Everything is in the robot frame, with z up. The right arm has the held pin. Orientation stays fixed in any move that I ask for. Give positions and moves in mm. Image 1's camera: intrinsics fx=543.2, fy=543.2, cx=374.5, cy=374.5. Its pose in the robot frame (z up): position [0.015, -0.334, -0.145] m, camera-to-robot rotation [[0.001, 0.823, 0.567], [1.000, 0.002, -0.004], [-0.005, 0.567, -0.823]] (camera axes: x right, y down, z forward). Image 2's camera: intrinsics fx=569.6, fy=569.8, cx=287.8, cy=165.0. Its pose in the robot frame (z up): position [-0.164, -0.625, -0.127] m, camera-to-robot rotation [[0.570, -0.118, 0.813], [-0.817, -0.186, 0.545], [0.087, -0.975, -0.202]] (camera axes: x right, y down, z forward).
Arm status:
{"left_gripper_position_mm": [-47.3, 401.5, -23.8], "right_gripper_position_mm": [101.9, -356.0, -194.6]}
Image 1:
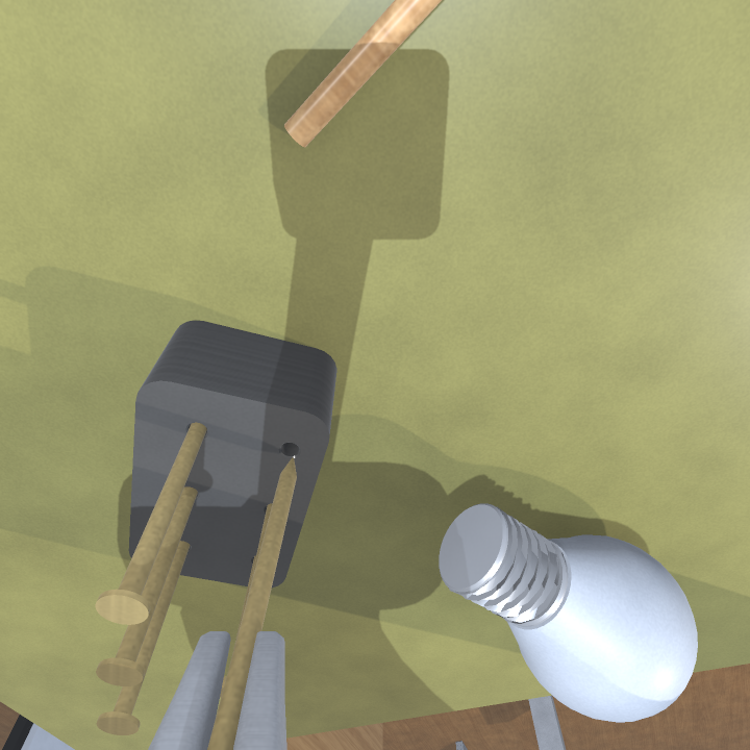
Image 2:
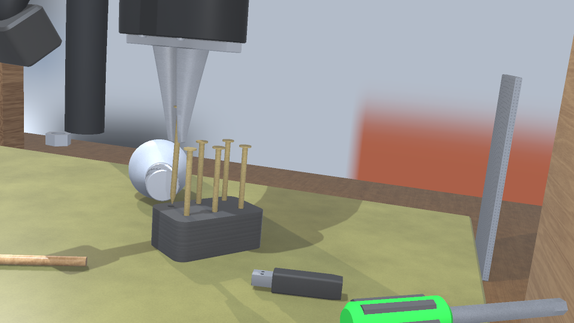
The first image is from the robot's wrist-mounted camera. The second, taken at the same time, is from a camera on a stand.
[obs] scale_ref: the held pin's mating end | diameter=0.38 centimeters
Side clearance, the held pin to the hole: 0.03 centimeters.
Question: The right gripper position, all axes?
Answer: [101.9, -356.0, -194.6]
